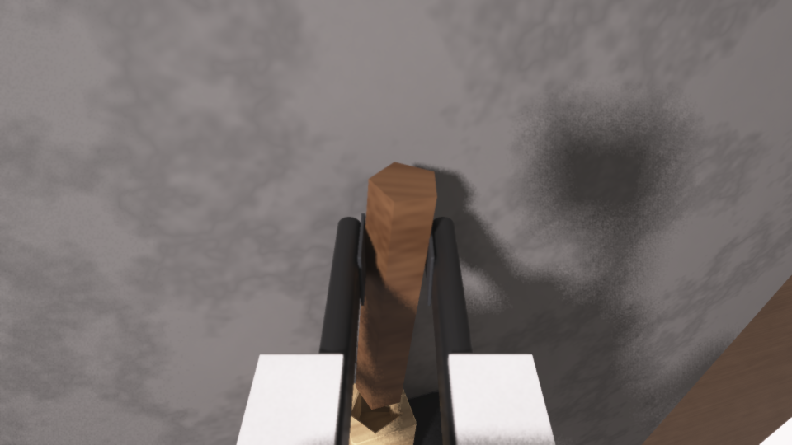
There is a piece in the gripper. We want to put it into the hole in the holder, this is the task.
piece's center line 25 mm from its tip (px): (385, 349)
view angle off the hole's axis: 29°
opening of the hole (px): (376, 405)
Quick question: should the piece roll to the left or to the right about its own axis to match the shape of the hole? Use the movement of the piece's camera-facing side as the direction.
right
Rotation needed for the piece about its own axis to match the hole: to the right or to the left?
right
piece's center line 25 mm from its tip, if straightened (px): (381, 348)
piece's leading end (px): (380, 387)
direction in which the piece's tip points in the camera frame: [-0.09, 0.77, 0.63]
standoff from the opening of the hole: 0.73 cm
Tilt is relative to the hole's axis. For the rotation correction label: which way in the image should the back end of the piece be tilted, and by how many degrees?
Left, 3°
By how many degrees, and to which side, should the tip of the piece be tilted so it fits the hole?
3° to the right
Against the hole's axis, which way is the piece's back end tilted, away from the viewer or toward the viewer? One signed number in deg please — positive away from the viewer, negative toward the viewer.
0
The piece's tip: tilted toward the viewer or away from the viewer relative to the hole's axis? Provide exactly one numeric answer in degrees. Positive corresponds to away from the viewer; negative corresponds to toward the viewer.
0
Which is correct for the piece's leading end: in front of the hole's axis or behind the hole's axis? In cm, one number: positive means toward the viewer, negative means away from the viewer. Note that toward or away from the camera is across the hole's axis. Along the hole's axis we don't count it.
-0.34
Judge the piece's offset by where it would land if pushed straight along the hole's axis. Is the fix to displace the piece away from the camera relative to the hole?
No
